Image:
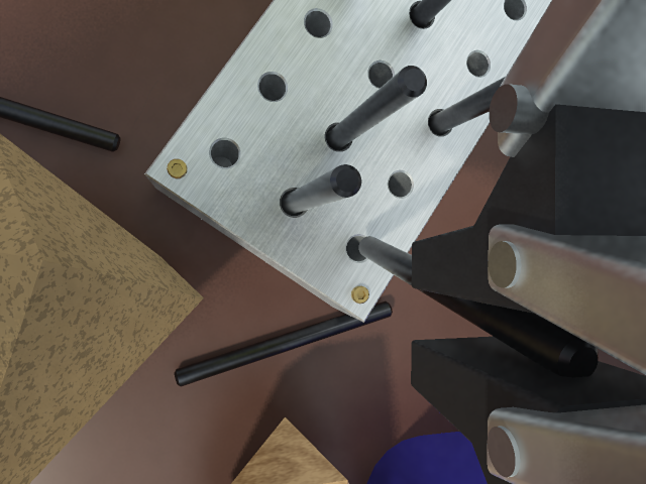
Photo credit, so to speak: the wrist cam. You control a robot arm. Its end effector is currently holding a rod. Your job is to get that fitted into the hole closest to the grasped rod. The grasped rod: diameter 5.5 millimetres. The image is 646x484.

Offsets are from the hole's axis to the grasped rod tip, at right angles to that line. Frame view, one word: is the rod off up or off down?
up
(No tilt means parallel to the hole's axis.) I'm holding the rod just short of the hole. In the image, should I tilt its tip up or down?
Down
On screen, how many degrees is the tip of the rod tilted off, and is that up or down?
10°, up
